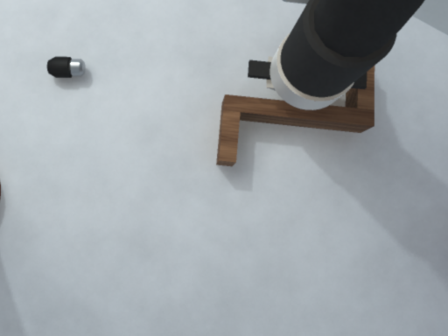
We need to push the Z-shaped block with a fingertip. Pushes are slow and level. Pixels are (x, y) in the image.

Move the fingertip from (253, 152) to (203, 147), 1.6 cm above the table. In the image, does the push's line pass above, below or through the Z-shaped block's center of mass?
Below it

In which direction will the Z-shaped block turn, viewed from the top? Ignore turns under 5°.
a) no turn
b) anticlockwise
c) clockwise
c
